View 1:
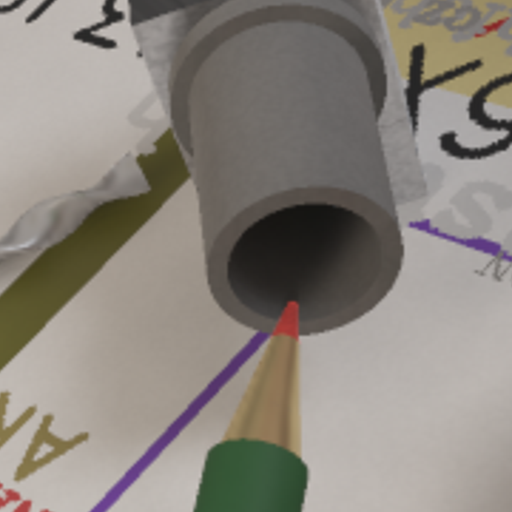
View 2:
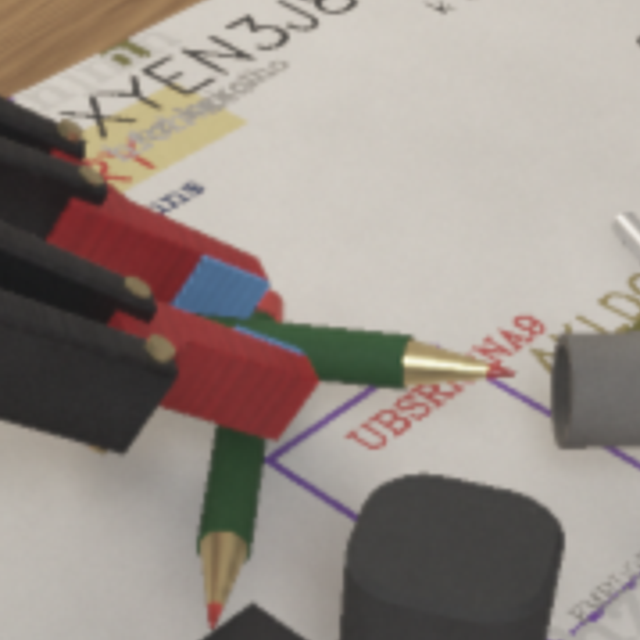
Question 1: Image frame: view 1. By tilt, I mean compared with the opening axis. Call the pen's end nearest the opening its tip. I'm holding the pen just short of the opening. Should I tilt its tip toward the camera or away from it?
Away from the camera.

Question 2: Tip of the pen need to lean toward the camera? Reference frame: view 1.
No

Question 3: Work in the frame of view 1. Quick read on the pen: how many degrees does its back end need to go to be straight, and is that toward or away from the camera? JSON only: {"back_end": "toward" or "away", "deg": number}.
{"back_end": "toward", "deg": 9}

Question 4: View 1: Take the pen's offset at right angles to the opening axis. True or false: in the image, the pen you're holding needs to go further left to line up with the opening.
False

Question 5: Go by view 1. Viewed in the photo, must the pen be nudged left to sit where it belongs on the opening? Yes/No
No

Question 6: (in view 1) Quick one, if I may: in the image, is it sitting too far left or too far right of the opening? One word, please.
left

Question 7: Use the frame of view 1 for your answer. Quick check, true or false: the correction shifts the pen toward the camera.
False

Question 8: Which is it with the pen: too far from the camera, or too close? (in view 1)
Too close to the camera, 3 mm.

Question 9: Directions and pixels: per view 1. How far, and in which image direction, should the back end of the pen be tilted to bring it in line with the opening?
17° to the right

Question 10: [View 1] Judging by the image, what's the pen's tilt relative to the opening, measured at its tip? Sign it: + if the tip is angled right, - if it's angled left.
17°

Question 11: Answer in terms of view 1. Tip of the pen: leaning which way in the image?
Right
